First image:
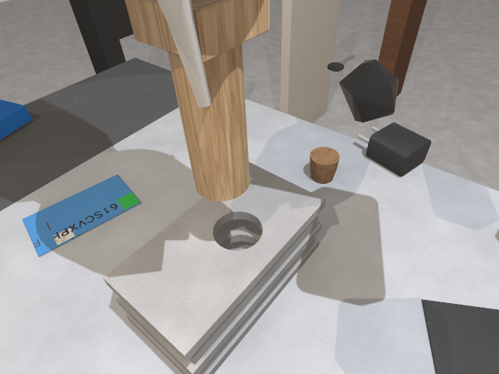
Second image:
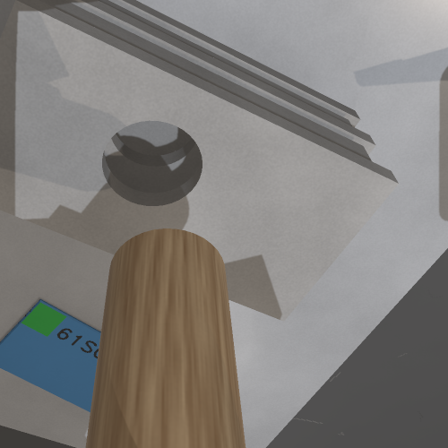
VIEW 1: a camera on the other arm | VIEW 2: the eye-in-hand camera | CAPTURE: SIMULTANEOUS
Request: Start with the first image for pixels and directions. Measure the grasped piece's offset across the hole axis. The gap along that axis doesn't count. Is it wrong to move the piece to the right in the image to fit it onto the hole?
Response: No

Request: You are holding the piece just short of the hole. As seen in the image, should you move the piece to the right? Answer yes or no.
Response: Yes

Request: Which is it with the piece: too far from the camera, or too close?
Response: Too close to the camera, 3.0 mm.

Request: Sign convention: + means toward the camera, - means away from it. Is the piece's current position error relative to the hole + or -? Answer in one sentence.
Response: The error is +.
